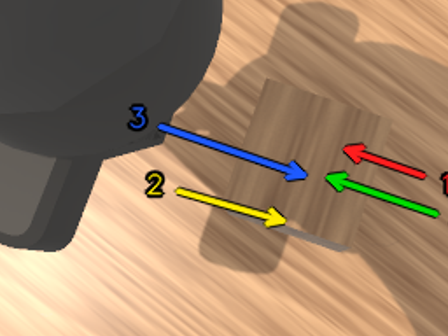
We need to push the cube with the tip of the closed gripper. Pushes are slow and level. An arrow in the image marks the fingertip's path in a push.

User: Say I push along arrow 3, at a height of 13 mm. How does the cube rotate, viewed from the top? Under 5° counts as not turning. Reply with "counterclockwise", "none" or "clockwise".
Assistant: none
